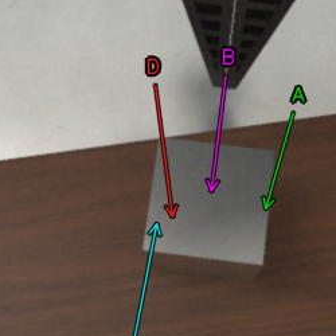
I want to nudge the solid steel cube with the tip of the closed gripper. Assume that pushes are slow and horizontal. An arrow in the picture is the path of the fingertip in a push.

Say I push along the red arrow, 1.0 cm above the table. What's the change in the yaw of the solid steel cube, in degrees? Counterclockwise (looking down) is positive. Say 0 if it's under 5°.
25
